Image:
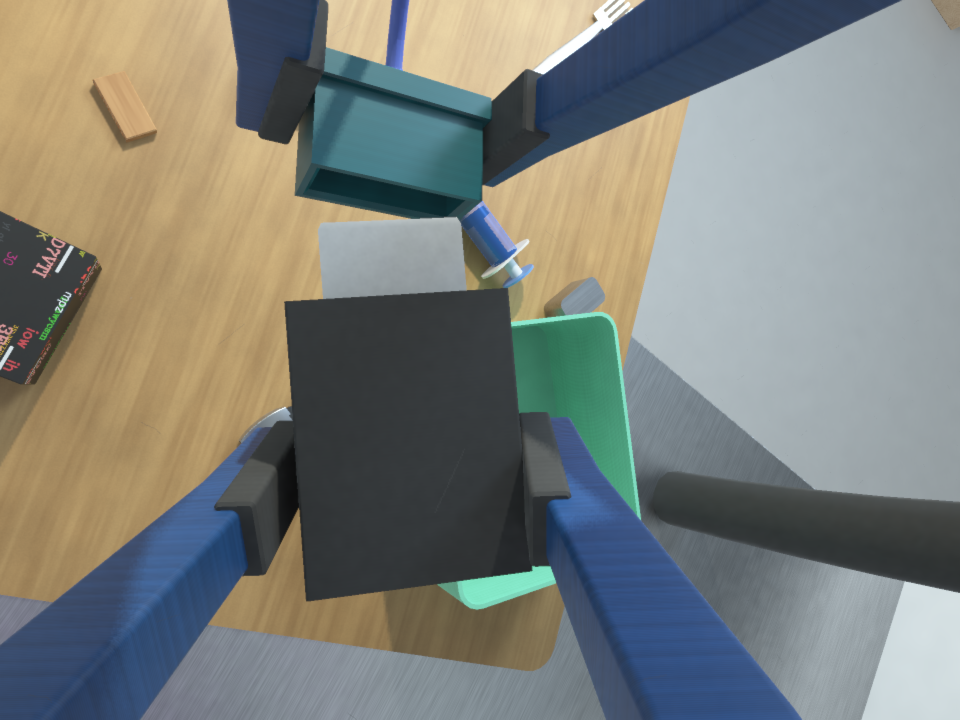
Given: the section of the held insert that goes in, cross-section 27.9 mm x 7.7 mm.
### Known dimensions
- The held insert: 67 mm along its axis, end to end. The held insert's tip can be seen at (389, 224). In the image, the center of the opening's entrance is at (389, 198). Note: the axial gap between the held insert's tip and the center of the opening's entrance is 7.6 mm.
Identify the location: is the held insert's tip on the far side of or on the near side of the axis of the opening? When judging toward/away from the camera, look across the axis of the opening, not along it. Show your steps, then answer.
Tip at (389, 224), opening at (389, 198)
Gap along the axis ≈ 7.6 mm
Pushed straight in, it lands at (390, 190)
Its miss has a component of 8.5 px to the near side
Scale that way ≈ 2.1 px/mm
Offset = 8.5 / 2.1 = 4.0 mm
Answer: Near side
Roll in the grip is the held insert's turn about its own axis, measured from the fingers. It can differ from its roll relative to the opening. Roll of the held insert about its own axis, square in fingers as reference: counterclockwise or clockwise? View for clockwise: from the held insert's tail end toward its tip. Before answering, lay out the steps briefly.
Across its tip, its midline runs from (322, 227) to (454, 222)
Square in the fingers, that would run from (324, 230) to (455, 219)
So it's rolled about 9° clockwise
Answer: Clockwise
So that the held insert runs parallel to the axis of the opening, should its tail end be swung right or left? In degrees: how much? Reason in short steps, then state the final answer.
Tip at (389, 224)
50 mm back along its center line: (409, 472)
If it were straight, that would be at (382, 476)
The difference has a component of 27.9 px right
At about 5.22 px/mm, that's 27.9 / 5.22 = 5.3 mm
Its tail end leans asin(5.3 / 50) = 6° that way, so its tip points left
Answer: Left, 6°
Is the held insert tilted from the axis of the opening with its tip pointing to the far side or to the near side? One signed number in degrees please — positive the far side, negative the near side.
-7
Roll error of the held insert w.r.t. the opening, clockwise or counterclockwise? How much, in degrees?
Counterclockwise, 18°
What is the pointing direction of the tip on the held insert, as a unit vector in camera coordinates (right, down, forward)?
[-0.08, -1.00, 0.04]
